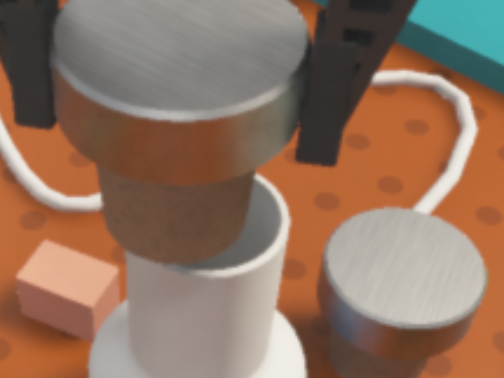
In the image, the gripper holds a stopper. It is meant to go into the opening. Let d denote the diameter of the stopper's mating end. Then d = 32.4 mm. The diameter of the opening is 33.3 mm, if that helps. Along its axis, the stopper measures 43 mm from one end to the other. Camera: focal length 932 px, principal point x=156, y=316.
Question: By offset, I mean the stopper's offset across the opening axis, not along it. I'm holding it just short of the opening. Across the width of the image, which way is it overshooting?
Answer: To the left.
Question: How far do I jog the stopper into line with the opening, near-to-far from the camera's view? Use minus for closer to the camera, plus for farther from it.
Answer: +9 mm
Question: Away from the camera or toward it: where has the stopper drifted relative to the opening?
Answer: Toward it
